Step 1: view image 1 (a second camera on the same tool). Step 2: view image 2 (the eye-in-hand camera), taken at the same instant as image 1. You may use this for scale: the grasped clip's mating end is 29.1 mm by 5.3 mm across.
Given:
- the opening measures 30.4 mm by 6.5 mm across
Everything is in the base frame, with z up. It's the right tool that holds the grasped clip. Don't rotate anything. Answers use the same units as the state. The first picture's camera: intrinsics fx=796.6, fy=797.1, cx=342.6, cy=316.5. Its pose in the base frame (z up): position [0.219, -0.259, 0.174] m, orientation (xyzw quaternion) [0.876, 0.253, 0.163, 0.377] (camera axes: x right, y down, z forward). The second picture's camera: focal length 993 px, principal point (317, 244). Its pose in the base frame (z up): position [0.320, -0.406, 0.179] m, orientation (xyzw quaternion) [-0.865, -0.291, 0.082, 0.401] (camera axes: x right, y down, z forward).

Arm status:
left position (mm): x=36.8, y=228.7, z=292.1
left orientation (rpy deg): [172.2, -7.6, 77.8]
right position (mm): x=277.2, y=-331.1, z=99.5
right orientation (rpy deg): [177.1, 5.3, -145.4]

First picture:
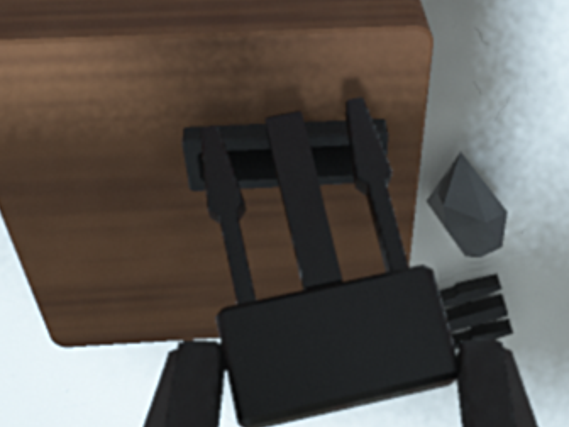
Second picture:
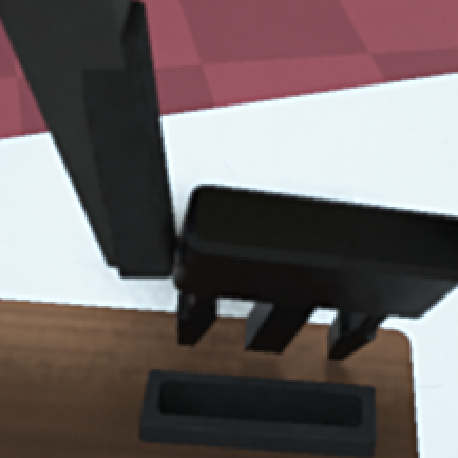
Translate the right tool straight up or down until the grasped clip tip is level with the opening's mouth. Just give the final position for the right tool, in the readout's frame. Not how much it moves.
x=277.2, y=-331.1, z=96.6
